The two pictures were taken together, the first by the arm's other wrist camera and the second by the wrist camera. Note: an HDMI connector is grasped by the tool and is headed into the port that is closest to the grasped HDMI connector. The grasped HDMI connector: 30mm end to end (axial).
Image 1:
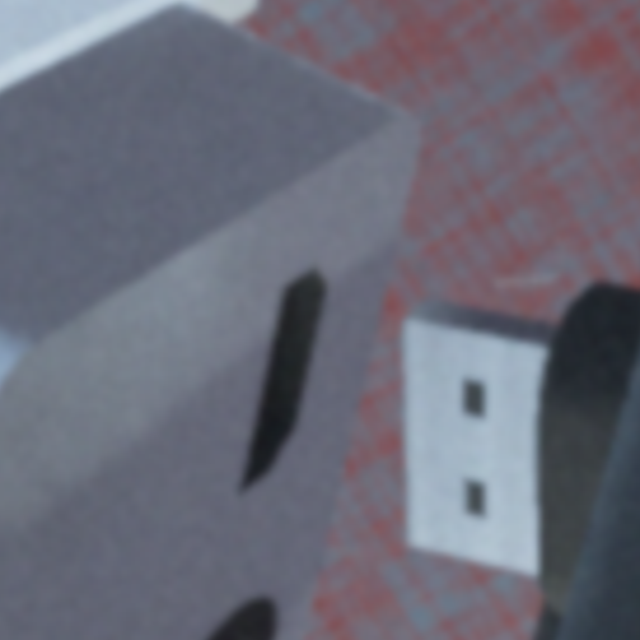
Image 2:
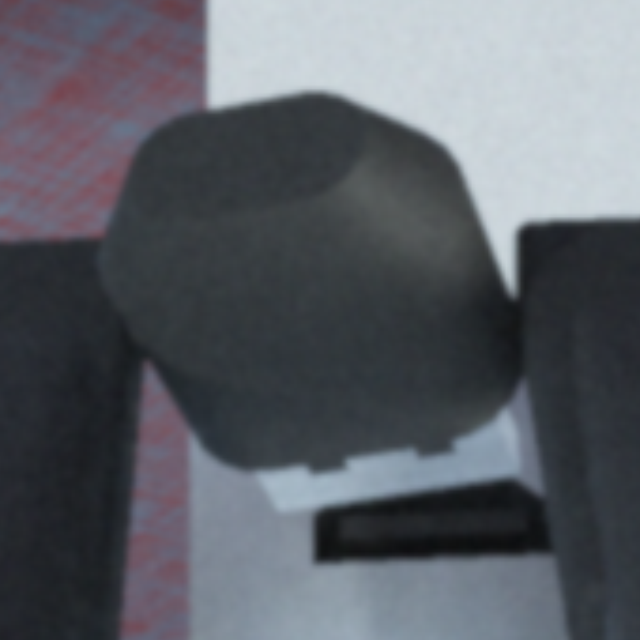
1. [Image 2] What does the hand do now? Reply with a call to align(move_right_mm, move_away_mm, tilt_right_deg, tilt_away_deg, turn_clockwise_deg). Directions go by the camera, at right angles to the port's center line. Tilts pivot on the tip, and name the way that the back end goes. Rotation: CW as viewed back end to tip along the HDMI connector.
align(2.1, 0.1, 15, -5, 0)
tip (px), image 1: (421, 413)
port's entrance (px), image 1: (286, 375)
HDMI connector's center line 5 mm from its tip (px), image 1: (504, 431)
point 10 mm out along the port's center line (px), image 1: (435, 457)
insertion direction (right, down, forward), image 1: [-0.85, -0.41, 0.33]
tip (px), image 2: (398, 459)
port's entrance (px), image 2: (433, 518)
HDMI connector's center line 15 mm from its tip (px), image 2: (328, 319)
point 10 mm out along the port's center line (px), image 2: (436, 448)
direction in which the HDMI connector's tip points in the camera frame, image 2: [0.26, 0.68, 0.68]
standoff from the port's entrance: 8.5 mm
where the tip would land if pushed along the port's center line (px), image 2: (397, 519)
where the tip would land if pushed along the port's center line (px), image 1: (293, 344)
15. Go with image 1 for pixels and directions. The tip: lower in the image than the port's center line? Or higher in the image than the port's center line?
higher
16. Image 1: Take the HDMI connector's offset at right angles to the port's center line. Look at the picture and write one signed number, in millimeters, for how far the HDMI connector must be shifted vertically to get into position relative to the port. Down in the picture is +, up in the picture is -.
+1.7 mm
